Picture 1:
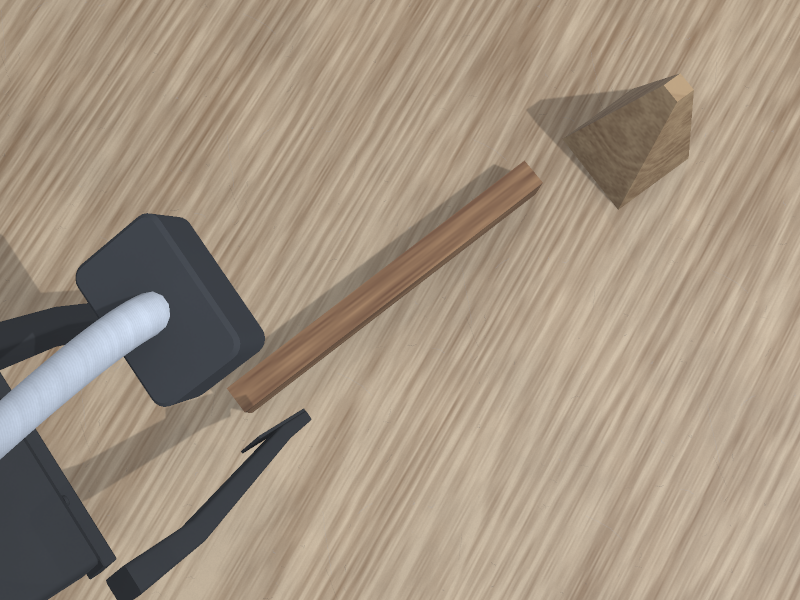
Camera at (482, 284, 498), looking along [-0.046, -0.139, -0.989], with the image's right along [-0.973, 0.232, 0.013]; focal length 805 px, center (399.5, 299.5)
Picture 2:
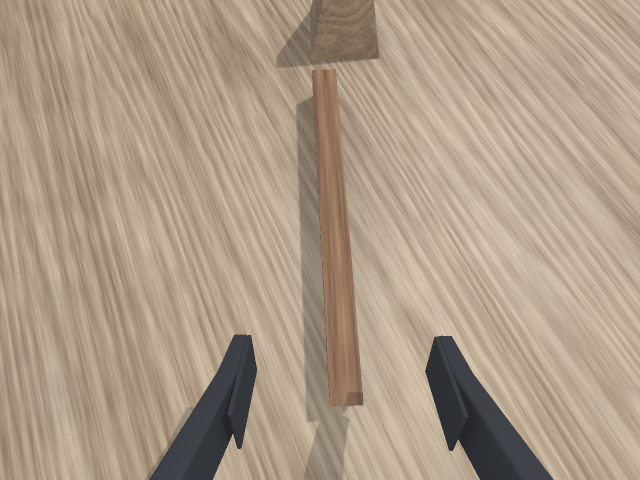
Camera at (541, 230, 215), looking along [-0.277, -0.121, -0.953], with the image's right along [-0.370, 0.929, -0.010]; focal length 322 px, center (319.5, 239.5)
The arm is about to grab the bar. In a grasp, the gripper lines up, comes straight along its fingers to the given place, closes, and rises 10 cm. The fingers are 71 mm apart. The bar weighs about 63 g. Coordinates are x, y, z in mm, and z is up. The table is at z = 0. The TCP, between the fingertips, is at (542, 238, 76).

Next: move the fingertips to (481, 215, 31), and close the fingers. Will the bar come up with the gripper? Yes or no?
Yes
